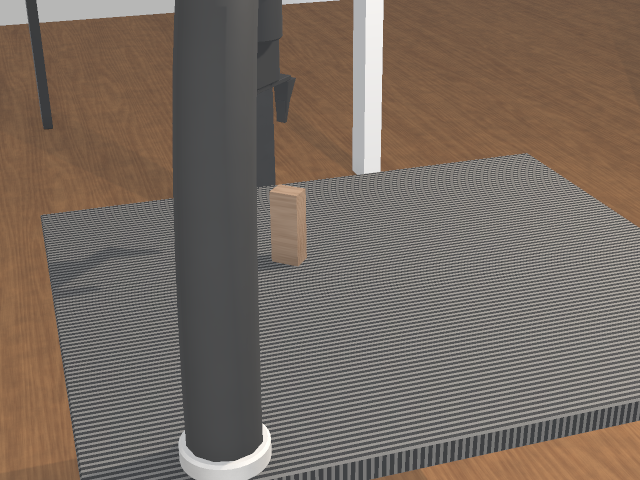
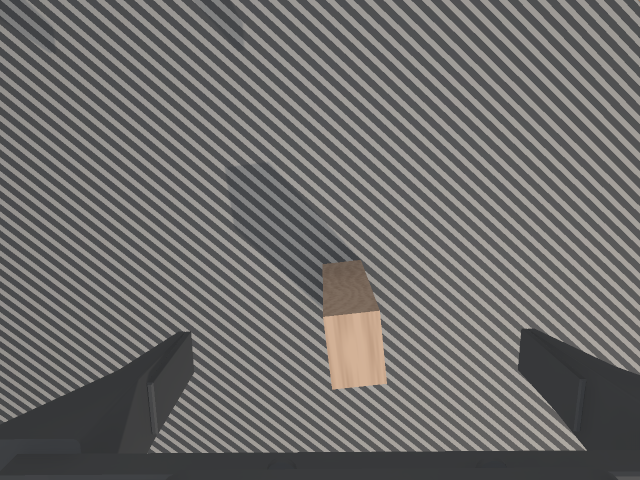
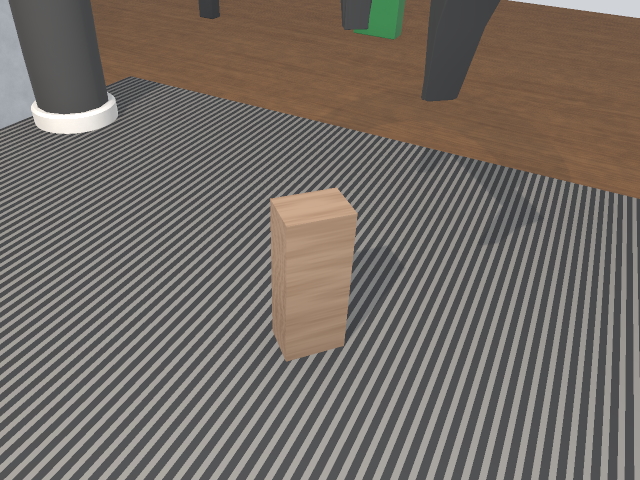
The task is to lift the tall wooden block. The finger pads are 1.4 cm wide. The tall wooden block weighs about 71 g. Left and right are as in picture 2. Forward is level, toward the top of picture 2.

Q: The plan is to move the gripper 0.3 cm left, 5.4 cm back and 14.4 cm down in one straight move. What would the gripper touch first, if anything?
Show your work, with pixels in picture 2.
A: Path of the gripper's tip: [355, 350] to [332, 328]
Height above the table: 18.0 cm to 3.6 cm
After 14.5 cm, the body of the gripper hits the tall wooden block at [332, 388].
Answer: The tall wooden block

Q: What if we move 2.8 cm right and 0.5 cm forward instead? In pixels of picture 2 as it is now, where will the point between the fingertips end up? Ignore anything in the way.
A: [446, 337]

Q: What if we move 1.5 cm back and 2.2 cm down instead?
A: [350, 360]
